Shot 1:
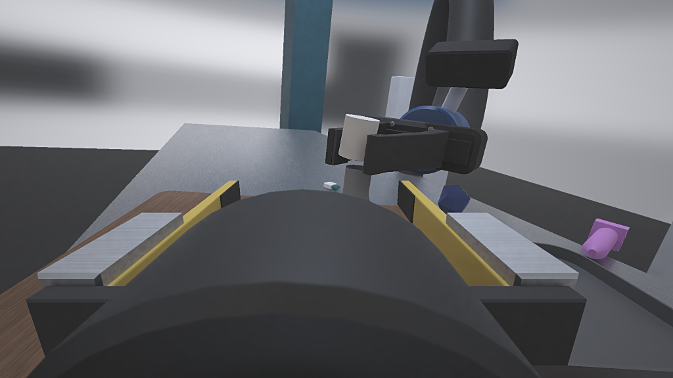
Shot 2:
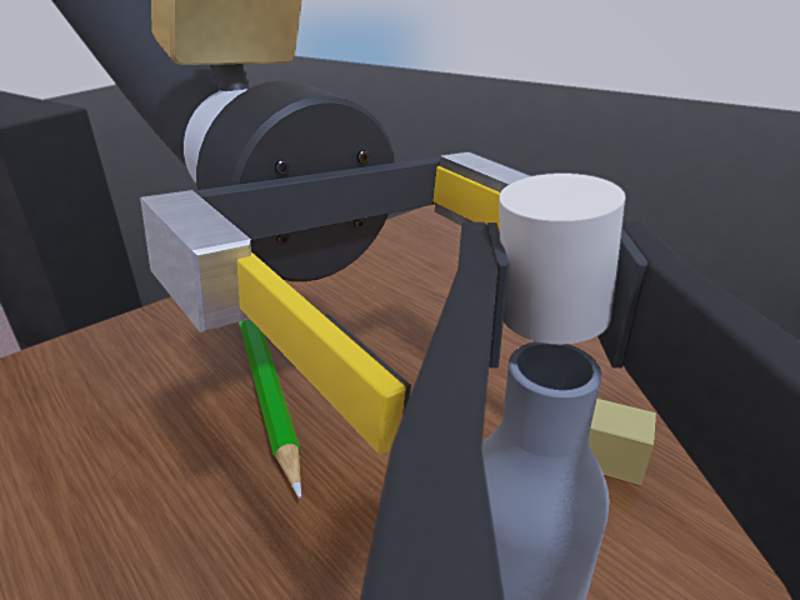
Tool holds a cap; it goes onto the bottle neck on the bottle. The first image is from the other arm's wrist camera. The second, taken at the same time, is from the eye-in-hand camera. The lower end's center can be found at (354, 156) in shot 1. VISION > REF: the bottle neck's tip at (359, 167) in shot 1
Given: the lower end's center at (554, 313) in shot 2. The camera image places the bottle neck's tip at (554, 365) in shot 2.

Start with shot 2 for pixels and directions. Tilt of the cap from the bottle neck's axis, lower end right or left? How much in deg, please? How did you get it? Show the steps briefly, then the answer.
Lower end at (554, 313)
20 mm back along its center line: (559, 219)
If it were straight, that would be at (569, 218)
The difference has a component of 9.4 px left
At about 5.84 px/mm, that's 9.4 / 5.84 = 1.6 mm
Its back end leans asin(1.6 / 20) = 5° that way, so its lower end points right
Final answer: 5° right

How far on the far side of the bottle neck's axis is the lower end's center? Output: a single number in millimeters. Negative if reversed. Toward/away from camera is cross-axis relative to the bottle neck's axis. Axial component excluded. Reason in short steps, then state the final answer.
Shot 2: lower end at (554, 313), bottle neck at (554, 365)
Shot 1: lower end at (354, 156), bottle neck at (359, 167)
Let g be the gap along the axis, d the offset away from shot 2's camera, and s the offset to the right in shot 2
s ≈ -1.6 mm
In shot 2 it looks 10.0 mm out along the axis: 0.8 g + 0.6 d + 0.01 s = 10.0
In shot 1 it looks 6.3 mm out along the axis: 0.98 g - 0.15 d + 0.16 s = 6.3
Solving: g = 7.7 mm, d = 6.5 mm
Final answer: 6.5

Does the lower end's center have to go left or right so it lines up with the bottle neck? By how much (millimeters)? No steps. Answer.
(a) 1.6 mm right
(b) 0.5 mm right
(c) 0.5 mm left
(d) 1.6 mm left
a

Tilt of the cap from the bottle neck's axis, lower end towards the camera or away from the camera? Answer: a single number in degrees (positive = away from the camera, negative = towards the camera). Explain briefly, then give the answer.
If it were straight, the cap would be seen about 58° from end-on
It's seen about 57° from end-on
Its back end leans 58 - 57 = 1° towards the camera, so its lower end points away from the camera
Final answer: 1
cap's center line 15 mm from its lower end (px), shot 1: (359, 133)
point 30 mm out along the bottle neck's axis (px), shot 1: (365, 120)
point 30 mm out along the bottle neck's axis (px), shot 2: (578, 222)
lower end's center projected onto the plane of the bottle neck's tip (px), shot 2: (549, 345)
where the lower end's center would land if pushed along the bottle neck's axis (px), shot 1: (353, 168)
